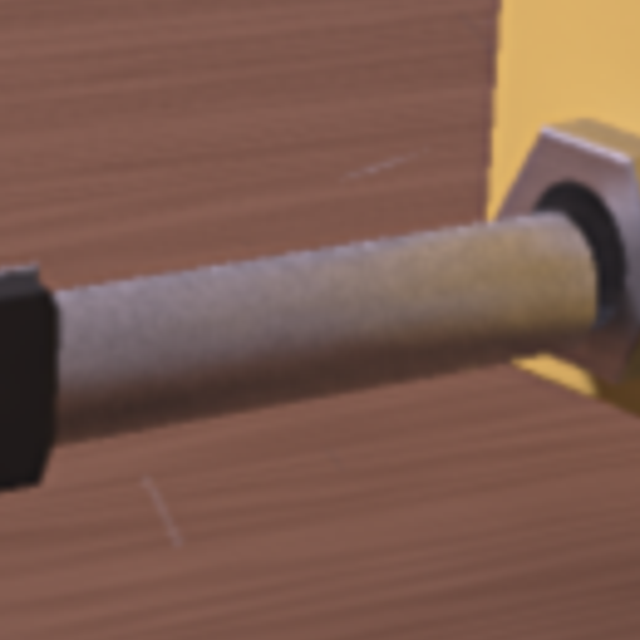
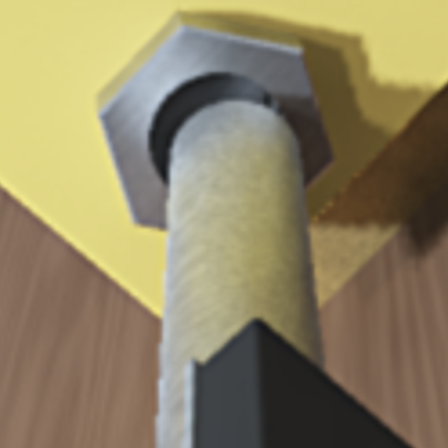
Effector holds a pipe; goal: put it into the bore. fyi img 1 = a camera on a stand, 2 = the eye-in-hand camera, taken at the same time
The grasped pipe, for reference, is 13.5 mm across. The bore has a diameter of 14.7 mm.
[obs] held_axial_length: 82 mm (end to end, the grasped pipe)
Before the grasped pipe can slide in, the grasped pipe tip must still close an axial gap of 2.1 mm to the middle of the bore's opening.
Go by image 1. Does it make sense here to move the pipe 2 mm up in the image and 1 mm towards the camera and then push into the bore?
No. Swing the pipe's rear end 3 degrees down in the image and 7 degrees towards the camera, pivoting on its tip. Then make that move, and slide it straight in.
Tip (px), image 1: (557, 282)
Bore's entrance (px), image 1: (575, 255)
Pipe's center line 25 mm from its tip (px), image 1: (329, 322)
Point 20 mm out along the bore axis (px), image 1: (412, 293)
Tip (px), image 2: (235, 160)
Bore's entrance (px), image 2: (217, 139)
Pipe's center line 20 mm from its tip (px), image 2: (239, 256)
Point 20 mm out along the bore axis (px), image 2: (238, 212)
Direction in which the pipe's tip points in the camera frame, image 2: [0.00, -0.29, 0.96]
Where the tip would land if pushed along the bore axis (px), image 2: (233, 153)
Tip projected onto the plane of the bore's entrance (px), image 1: (574, 278)
